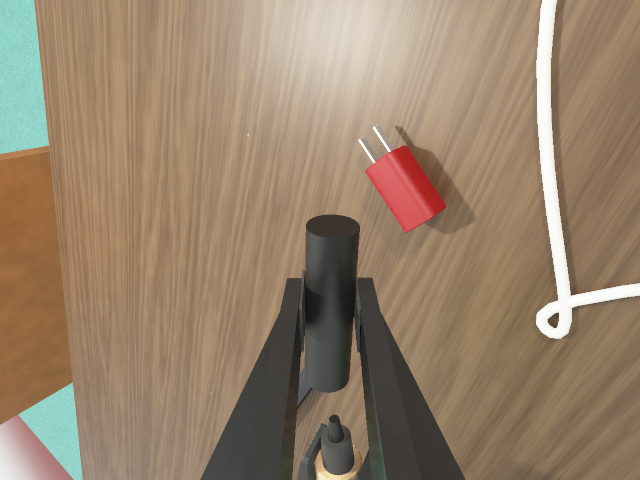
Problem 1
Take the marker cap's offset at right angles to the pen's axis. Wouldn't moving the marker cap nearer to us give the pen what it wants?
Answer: Yes
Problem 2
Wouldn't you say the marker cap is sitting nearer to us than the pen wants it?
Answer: No
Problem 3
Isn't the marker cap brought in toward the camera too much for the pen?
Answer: No
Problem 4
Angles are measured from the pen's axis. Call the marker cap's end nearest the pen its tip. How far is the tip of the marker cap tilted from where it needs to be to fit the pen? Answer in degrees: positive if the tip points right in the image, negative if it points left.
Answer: -6°
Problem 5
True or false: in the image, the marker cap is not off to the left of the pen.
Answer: False
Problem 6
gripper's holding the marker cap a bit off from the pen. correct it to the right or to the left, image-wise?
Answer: to the right
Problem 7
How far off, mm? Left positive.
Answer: 1 mm
